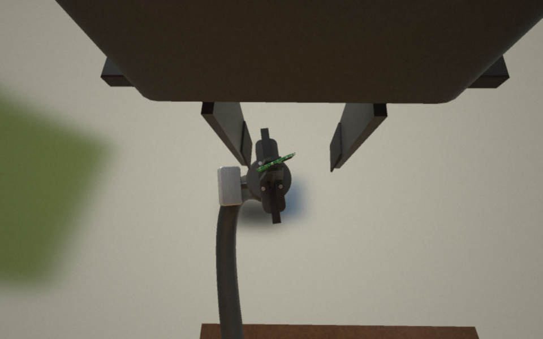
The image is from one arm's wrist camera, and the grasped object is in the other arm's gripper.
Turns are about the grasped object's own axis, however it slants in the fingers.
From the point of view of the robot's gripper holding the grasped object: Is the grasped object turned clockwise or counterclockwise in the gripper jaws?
Clockwise
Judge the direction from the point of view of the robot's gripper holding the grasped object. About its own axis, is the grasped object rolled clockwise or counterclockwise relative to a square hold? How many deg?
16 deg clockwise
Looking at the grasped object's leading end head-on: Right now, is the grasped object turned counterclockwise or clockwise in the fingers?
Counterclockwise
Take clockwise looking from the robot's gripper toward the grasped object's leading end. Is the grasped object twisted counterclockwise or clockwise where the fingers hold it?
Clockwise
